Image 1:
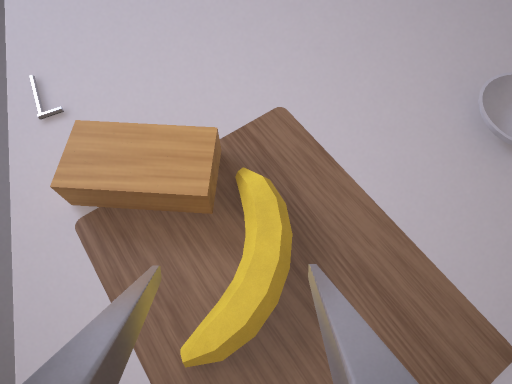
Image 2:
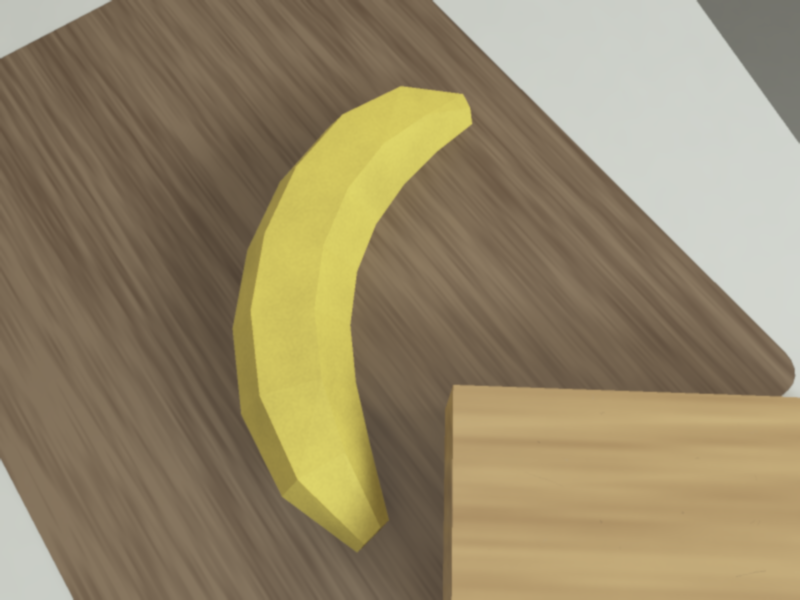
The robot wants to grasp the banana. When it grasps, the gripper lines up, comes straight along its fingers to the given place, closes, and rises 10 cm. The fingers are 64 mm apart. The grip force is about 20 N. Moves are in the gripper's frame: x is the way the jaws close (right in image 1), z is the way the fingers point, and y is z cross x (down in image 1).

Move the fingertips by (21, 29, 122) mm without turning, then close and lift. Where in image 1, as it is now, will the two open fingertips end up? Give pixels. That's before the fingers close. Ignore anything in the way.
(230, 222) and (310, 221)

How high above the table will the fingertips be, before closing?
10 mm

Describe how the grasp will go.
It's held firmly, and lifts cleanly.
